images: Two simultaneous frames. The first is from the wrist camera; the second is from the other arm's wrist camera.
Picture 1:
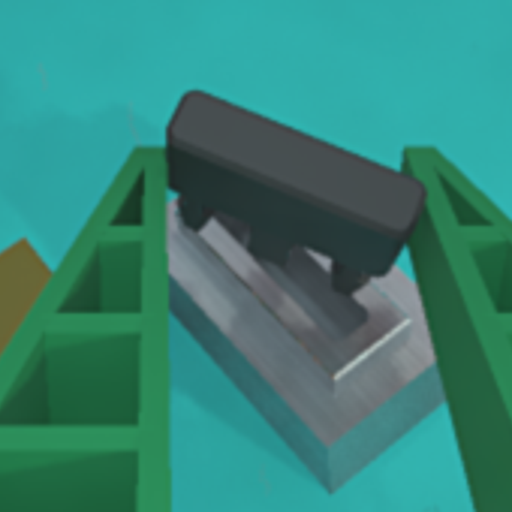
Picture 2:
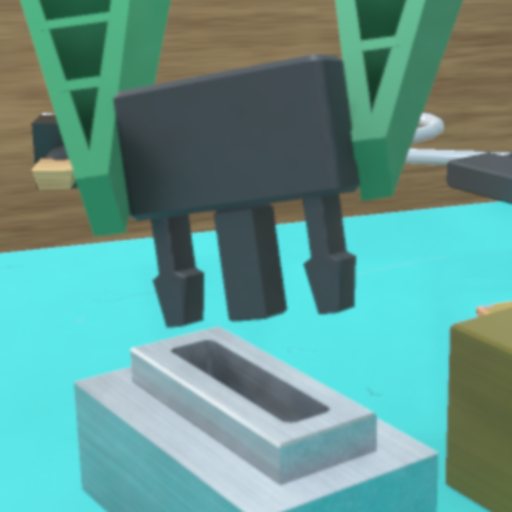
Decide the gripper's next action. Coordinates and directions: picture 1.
Tilt the held item's back end 7° left and 15° farther from the camera, pivoting on its lower end. Twist it 28° clockwise, as seen from its back end. Shift the held item 2 mm right and 2 mm farther from the camera. Then slide it straight in.

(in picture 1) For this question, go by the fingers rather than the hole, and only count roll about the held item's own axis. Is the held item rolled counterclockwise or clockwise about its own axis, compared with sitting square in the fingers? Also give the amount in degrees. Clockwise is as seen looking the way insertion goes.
24° clockwise
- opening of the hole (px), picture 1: (287, 262)
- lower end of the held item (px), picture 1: (272, 243)
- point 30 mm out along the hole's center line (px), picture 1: (277, 166)
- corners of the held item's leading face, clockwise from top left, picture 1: (198, 191), (364, 261), (349, 297), (181, 225)
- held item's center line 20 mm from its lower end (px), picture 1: (283, 205)
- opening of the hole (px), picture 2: (245, 378)
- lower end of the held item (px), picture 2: (258, 317)
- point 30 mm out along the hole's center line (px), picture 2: (241, 201)
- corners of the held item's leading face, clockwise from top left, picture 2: (164, 328), (188, 321), (356, 306), (336, 313)
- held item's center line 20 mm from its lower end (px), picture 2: (241, 195)
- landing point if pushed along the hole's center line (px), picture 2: (260, 373)
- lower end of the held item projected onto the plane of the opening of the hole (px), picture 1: (275, 272)

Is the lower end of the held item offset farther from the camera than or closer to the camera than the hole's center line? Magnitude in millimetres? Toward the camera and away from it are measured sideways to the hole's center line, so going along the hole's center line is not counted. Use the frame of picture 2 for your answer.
2 mm farther
